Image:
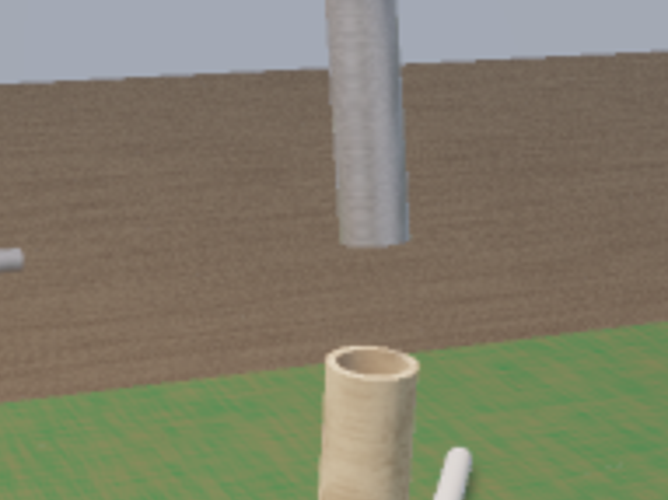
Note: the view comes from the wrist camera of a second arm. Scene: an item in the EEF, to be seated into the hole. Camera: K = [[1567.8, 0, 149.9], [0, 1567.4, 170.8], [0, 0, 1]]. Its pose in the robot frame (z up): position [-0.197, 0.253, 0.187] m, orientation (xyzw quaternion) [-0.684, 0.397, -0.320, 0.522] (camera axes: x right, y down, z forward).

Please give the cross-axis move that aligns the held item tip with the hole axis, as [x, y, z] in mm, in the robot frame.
[0.0, -0.6, 0.0]

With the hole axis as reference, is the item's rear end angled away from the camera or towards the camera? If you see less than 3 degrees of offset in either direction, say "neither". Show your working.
If it were straight, the item would be seen about 73° from end-on
It's seen about 80° from end-on
Its rear end leans 80 - 73 = 7° away from the camera, so its tip points towards the camera
=> Away

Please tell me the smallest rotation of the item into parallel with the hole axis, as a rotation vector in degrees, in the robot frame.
[9, -4, 0]

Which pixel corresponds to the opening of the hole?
[372, 362]

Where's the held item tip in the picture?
[375, 240]

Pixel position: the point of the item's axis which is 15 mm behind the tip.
[368, 125]

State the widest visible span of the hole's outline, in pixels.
73

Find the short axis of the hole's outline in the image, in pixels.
26

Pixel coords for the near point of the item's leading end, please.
[374, 246]

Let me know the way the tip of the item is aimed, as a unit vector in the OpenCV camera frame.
[0.08, 0.99, 0.12]

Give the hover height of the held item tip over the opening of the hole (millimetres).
16.7

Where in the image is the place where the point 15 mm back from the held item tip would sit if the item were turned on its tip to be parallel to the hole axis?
[382, 127]

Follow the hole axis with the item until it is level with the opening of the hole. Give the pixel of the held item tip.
[367, 361]
